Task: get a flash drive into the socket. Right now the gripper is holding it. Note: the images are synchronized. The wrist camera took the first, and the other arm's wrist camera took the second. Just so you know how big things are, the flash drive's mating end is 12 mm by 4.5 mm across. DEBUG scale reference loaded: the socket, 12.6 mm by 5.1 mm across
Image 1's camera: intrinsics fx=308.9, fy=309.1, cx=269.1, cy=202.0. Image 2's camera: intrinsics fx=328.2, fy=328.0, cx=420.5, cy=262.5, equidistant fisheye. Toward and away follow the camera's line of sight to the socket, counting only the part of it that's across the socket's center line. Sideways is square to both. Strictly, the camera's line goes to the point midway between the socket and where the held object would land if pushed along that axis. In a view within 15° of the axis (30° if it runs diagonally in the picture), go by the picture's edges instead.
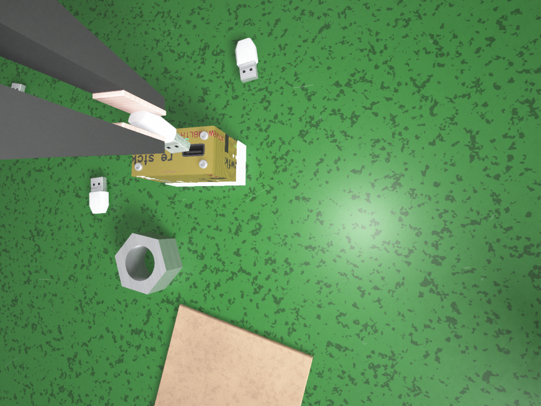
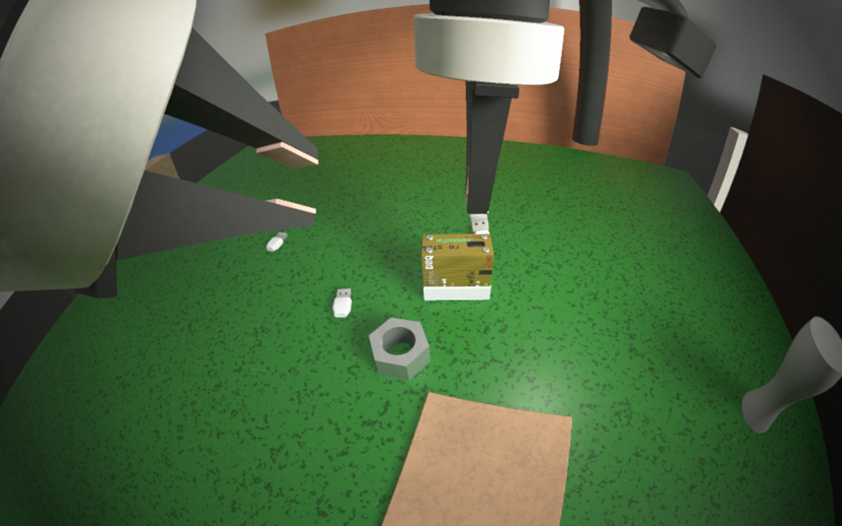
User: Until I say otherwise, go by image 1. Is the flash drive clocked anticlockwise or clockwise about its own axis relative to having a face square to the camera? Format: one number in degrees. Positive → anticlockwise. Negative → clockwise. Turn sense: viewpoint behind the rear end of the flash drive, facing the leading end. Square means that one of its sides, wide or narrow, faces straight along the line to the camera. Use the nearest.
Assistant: +33
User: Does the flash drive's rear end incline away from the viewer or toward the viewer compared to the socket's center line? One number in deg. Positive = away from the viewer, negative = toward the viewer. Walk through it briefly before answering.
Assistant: Leading end at [181, 148]
20 mm back along its center line: [152, 127]
If it were straight, that would be at [156, 138]
The difference has a component of 9.6 px away from the viewer
At about 1.8 px/mm, that's 9.6 / 1.8 = 5.3 mm
Its rear end leans asin(5.3 / 20) = 15° that way, so its leading end points toward the viewer
Answer: +15
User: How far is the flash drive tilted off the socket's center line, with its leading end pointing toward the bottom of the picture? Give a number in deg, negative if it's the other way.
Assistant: +11
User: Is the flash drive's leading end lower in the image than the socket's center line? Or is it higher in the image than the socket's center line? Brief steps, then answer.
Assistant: Leading end at [181, 148], socket at [193, 150]
Gap along the axis ≈ 16.1 mm
Pushed straight in, it lands at [197, 155]
Its miss has a component of 3.2 px toward the bottom of the picture
Scale that way ≈ 1.76 px/mm
Offset = 3.2 / 1.76 = 1.8 mm
Answer: lower
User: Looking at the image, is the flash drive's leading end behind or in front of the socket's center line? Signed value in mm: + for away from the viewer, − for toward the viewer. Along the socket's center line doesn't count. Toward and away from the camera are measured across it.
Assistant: -3.7
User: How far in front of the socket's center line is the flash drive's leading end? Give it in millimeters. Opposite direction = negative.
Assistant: +3.7
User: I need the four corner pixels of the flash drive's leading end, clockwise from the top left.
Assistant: [173, 146], [191, 143], [189, 151], [171, 153]
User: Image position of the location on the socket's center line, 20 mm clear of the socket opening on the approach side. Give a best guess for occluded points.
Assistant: [172, 141]
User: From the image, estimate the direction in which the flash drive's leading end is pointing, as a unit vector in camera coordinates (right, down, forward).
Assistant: [0.43, 0.34, 0.83]
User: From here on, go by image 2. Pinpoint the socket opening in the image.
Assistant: [476, 244]
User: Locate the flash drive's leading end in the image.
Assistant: [480, 229]
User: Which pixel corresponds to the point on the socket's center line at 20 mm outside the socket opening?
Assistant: [477, 223]
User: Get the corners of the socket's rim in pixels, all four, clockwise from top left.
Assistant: [467, 242], [483, 242], [484, 246], [468, 246]
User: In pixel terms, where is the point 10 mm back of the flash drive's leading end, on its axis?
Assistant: [478, 217]
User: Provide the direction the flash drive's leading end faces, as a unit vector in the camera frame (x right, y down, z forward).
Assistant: [0.21, 0.89, 0.40]
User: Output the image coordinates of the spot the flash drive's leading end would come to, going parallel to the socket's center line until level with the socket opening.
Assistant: [479, 246]
